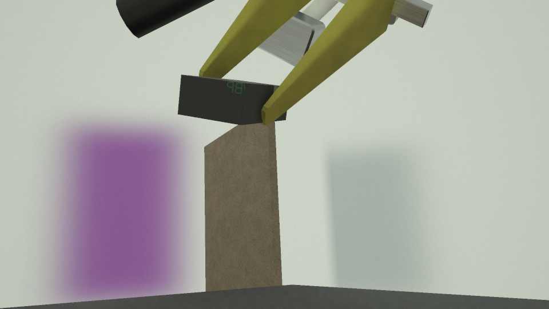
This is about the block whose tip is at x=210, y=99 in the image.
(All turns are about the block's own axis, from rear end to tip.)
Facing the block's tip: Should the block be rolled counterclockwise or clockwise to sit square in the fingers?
Clockwise
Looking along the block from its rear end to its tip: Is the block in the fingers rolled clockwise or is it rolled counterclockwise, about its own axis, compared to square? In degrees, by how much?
19° clockwise
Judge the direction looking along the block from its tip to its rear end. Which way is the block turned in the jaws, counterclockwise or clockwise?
Counterclockwise
